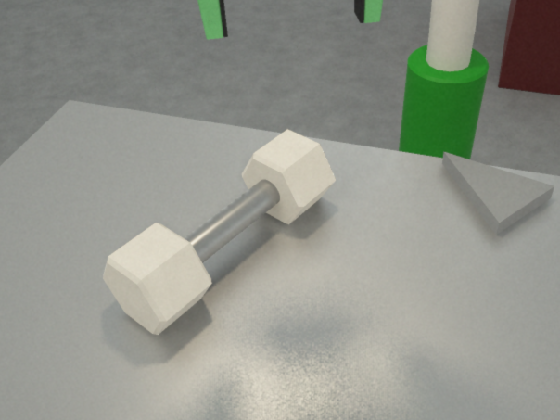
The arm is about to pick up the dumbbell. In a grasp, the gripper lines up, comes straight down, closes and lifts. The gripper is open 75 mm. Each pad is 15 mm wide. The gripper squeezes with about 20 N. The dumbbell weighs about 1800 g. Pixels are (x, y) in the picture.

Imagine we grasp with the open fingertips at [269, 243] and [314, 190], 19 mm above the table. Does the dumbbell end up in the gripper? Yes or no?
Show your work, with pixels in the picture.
Way in: a finger hits the dumbbell at [307, 147].
Answer: No
